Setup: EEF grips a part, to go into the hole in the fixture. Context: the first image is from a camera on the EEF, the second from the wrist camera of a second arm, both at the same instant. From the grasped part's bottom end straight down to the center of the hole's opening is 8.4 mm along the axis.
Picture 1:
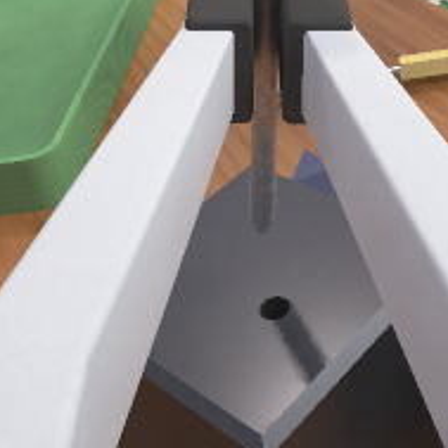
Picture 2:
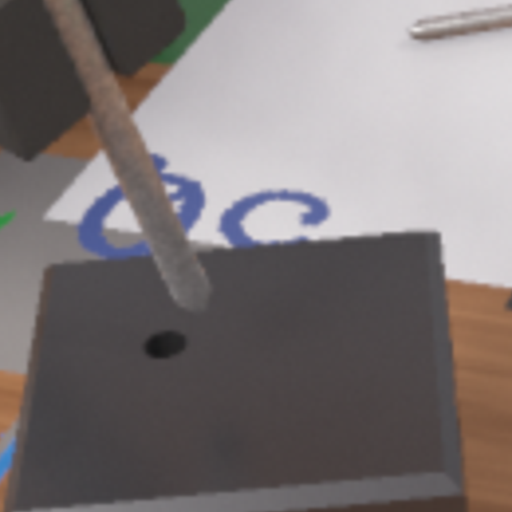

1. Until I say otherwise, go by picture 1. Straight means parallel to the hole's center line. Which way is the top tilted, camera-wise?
Toward the camera.
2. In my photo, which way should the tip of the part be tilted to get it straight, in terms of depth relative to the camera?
Toward the camera
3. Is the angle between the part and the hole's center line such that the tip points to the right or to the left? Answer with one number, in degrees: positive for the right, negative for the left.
-12
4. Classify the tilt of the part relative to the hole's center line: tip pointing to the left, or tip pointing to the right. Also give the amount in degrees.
12 degrees left
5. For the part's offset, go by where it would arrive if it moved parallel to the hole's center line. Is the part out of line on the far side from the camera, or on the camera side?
On the far side from the camera, 7.7 mm.
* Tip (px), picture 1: (262, 230)
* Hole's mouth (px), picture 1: (274, 308)
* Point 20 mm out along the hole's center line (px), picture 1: (248, 200)
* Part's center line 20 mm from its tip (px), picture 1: (264, 121)
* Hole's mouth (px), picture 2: (165, 344)
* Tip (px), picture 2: (199, 308)
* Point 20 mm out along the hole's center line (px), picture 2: (130, 193)
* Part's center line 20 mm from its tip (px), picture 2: (134, 169)
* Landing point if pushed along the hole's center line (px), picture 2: (212, 370)
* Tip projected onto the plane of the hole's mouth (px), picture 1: (272, 273)
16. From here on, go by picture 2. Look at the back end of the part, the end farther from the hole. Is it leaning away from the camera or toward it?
Toward it
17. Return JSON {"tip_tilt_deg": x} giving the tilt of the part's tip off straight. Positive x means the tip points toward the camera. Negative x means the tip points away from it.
{"tip_tilt_deg": -7}
